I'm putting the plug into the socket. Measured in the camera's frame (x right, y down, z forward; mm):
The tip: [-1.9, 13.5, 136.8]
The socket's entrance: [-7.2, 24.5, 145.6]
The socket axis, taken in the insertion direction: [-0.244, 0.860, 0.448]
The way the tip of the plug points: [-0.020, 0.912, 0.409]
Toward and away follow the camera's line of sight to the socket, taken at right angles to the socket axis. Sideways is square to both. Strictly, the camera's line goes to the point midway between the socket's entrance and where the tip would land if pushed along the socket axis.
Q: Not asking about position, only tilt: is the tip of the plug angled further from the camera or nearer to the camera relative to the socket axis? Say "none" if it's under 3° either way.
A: none
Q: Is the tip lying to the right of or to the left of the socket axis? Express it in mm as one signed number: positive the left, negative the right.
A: -2.1
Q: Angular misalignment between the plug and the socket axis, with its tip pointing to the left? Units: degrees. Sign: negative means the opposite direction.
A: -13
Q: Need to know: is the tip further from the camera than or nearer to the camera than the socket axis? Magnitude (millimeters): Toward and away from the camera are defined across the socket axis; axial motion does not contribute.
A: Nearer, 2.5 mm
